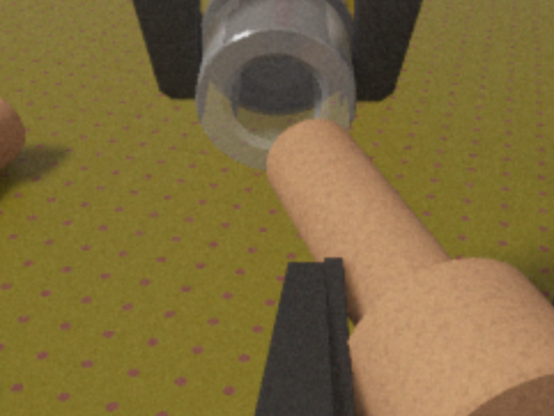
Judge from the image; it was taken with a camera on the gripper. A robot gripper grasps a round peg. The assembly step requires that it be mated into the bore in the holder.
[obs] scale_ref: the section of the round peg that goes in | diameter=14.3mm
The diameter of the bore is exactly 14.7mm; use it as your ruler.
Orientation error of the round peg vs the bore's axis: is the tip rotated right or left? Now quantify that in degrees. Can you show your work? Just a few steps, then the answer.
Tip at [307, 156]
50 mm back along its center line: [463, 378]
If it were straight, that would be at [318, 396]
The difference has a component of 147.1 px right
At about 9.58 px/mm, that's 147.1 / 9.58 = 15.4 mm
Its rear end leans asin(15.4 / 50) = 18° that way, so its tip points left
So: left, 18°
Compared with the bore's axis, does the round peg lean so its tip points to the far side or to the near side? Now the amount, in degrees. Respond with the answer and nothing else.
0°
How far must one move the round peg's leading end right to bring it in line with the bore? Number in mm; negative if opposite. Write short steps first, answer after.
Tip at [307, 156], bore at [276, 103]
Gap along the axis ≈ 7.5 mm
Pushed straight in, it lands at [306, 133]
Its miss has a component of 30.2 px right
Scale that way ≈ 6.24 px/mm
Offset = 30.2 / 6.24 = 4.8 mm
So: -4.8
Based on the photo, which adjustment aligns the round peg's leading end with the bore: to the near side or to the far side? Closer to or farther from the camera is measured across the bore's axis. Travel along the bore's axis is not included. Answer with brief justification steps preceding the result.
Tip at [307, 156], bore at [276, 103]
Gap along the axis ≈ 7.5 mm
Pushed straight in, it lands at [306, 133]
Its miss has a component of 30.5 px to the far side
Scale that way ≈ 5.54 px/mm
Offset = 30.5 / 5.54 = 5.5 mm
So: near side
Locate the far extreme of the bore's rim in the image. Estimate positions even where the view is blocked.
[277, 143]
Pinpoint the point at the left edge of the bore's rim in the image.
[229, 104]
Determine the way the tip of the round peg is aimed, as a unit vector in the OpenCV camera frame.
[-0.30, -0.46, 0.84]
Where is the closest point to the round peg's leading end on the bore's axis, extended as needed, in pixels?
[275, 125]
